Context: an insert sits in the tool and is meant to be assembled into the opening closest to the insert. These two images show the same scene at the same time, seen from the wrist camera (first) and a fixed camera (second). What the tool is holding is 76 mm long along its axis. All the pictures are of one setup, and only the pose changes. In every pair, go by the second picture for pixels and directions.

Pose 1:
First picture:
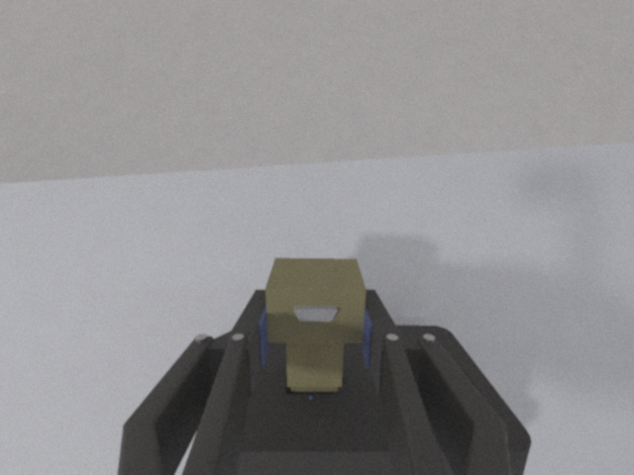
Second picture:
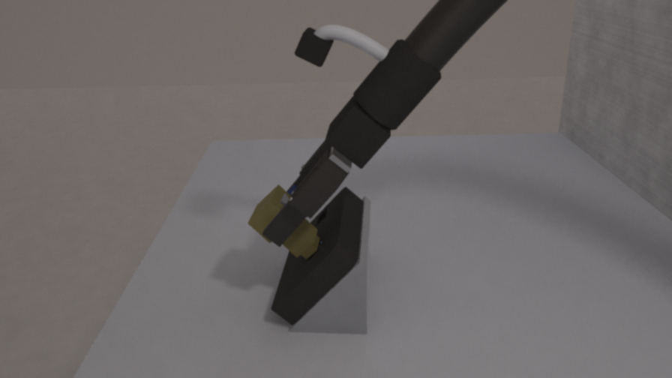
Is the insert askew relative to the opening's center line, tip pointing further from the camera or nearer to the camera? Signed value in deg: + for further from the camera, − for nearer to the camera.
1
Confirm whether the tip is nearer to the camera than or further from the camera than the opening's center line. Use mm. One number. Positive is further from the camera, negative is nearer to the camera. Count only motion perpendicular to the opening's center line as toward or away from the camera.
1.9
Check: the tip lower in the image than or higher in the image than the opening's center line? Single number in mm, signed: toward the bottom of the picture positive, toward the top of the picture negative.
-0.8
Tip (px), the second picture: [313, 248]
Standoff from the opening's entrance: 0.8 mm

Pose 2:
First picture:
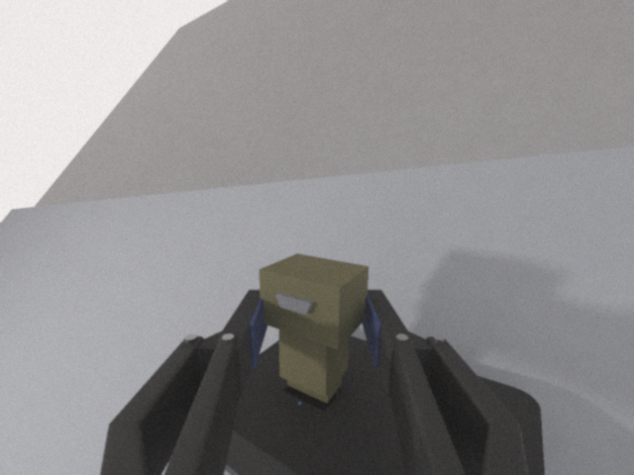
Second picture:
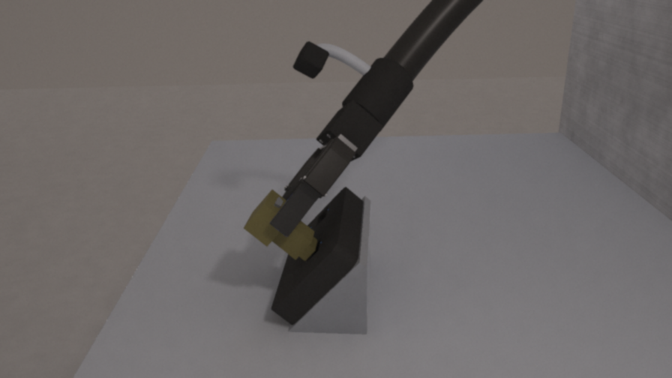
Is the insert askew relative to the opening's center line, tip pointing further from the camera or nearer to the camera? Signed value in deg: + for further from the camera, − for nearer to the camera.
-2
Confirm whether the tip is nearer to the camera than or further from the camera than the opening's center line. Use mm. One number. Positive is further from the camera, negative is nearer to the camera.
0.9
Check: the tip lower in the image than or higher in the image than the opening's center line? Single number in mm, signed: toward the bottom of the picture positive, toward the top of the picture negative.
2.0
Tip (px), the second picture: [311, 250]
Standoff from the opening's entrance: 1.5 mm
